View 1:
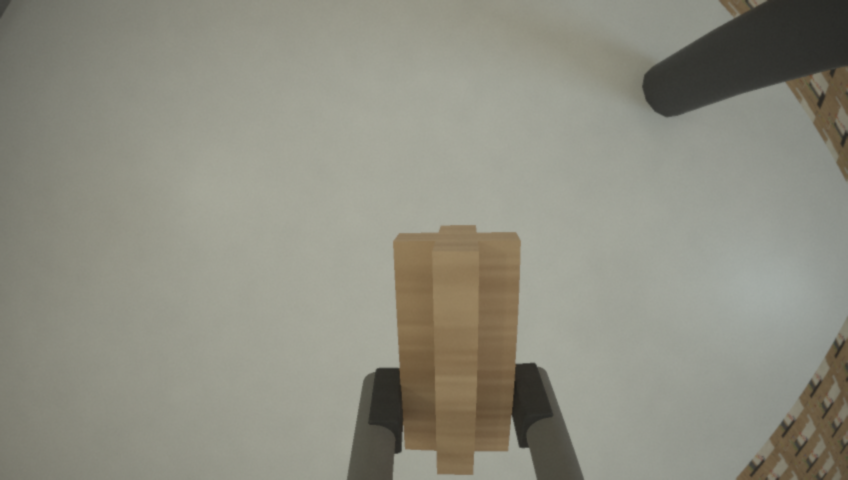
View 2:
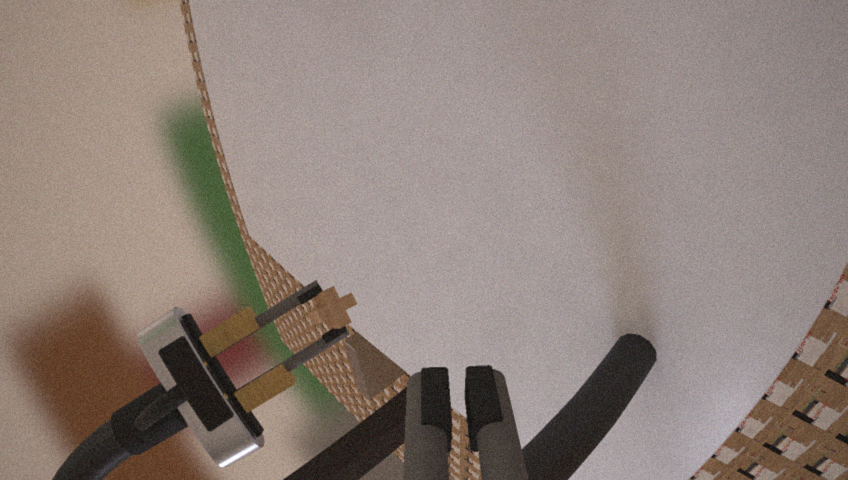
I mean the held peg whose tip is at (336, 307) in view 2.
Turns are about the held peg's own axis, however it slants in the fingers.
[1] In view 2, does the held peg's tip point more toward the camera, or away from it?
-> Toward
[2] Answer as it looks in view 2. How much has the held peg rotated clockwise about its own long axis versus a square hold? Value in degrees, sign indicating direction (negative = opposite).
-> 6
